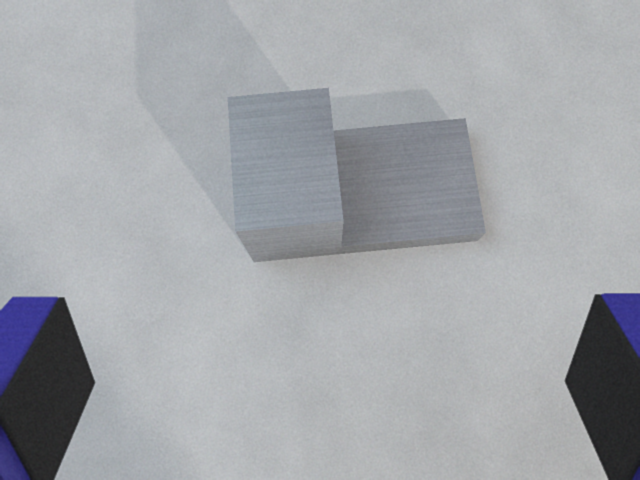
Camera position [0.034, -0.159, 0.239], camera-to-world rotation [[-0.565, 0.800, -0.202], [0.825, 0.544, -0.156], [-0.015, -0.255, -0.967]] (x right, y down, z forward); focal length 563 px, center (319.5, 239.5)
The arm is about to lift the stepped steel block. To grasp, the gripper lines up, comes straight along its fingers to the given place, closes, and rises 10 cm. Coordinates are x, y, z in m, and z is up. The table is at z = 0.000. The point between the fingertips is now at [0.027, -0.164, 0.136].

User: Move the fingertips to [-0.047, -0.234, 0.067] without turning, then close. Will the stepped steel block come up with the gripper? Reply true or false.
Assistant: false

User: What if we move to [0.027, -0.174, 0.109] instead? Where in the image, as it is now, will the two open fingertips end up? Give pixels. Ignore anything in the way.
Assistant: [95, 324] and [485, 322]

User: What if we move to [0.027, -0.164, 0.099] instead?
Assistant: [145, 353] and [512, 352]
